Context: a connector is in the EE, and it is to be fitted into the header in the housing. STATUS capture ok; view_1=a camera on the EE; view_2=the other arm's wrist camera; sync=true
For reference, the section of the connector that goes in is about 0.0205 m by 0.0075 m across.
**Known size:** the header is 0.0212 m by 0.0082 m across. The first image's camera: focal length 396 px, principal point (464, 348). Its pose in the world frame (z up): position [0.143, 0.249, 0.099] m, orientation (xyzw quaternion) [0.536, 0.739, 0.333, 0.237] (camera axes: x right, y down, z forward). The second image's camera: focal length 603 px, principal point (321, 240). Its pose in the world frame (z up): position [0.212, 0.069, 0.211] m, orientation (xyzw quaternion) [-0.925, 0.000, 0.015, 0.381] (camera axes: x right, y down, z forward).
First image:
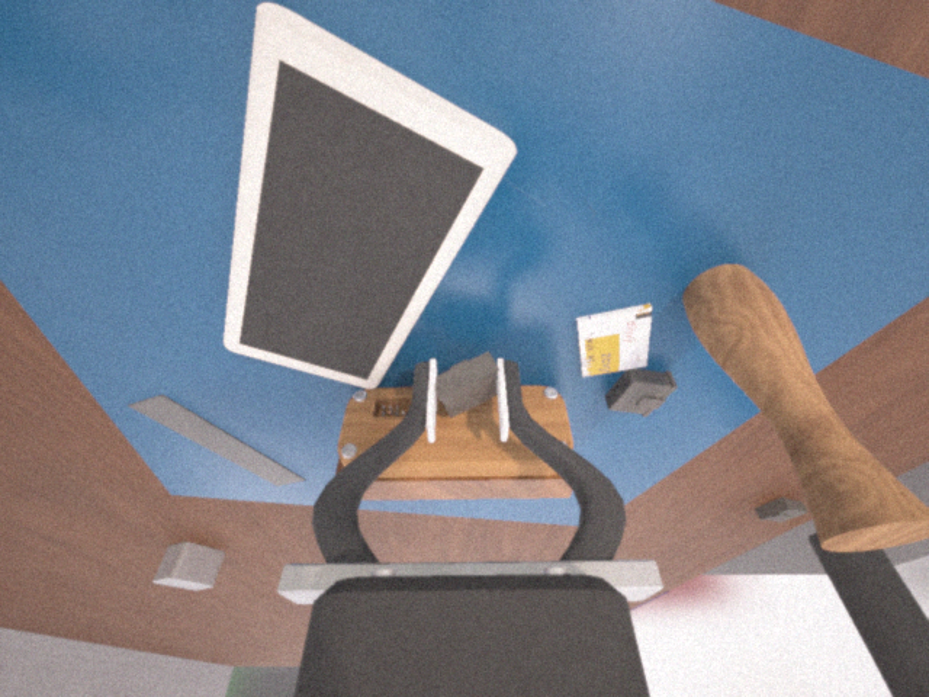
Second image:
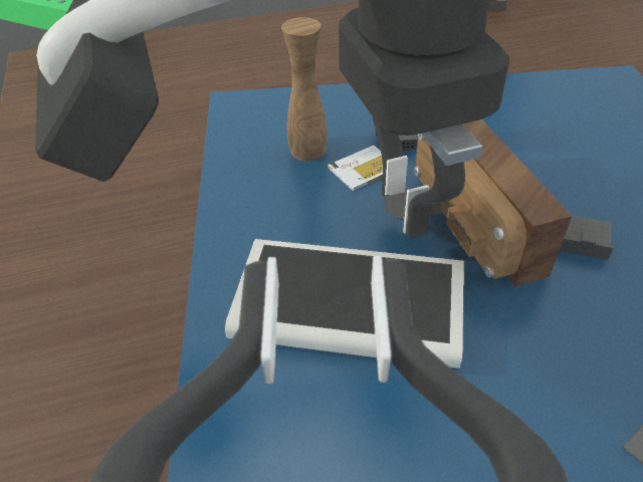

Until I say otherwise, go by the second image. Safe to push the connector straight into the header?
No. Tilt the connector's rear end 12 degrees away from the camera, pivoting on its leading end. Twist it 24 degrees clockwise, as seen from its rear end. Shift the connector 17 mm down in the image and 19 mm towards the camera. Then guide it straight in.
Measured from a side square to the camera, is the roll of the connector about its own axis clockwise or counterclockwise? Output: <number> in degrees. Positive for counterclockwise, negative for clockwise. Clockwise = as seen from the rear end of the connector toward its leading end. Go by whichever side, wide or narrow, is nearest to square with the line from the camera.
-20
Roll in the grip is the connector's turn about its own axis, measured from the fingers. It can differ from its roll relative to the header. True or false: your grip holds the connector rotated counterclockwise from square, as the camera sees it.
True
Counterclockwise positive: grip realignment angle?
-25°
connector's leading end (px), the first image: (471, 398)
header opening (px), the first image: (402, 407)
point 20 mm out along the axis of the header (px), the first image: (394, 373)
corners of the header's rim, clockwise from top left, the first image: (375, 398), (431, 397), (430, 416), (372, 417)
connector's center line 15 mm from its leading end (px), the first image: (465, 379)
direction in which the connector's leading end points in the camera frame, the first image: [0.14, 0.53, 0.84]
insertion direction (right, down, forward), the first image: [0.01, 0.67, 0.75]
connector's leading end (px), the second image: (428, 201)
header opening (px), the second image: (459, 231)
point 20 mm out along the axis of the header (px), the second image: (418, 242)
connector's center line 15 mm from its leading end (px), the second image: (403, 207)
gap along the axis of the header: 3 mm
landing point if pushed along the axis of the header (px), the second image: (434, 199)
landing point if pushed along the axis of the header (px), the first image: (471, 402)
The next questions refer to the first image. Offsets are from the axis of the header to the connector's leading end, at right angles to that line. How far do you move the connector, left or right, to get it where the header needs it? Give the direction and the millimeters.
26 mm left
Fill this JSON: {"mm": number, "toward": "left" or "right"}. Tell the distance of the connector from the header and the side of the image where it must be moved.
{"mm": 26, "toward": "left"}
